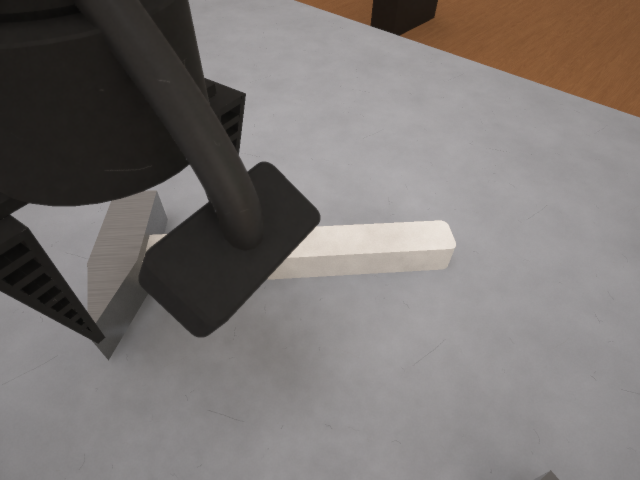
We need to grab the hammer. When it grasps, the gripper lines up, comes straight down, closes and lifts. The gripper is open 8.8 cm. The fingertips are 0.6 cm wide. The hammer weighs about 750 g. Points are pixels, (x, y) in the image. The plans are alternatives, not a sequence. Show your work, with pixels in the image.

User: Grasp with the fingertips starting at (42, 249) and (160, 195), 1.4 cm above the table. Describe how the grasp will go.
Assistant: Way in: clear.
The fingers overlap it by 1.7 cm from their tips.
They meet a corner or a slope.
That's too steep for friction to hold.
Answer: It slips out as the fingers close.

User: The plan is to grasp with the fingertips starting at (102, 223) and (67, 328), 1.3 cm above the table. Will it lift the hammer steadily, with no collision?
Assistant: Way in: clear.
Between the pads: nothing. They close 0.6 cm to the side of it.
Answer: No.
